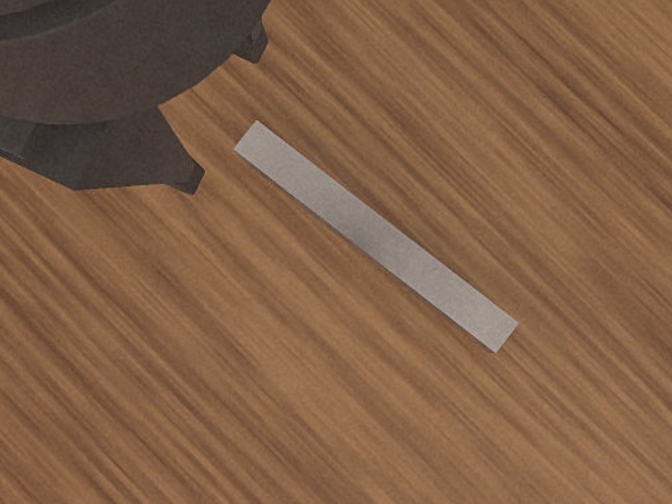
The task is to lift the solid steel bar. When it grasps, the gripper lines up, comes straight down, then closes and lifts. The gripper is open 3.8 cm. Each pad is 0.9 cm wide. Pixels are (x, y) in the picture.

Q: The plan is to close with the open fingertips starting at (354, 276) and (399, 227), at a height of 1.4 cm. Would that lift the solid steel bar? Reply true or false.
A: true
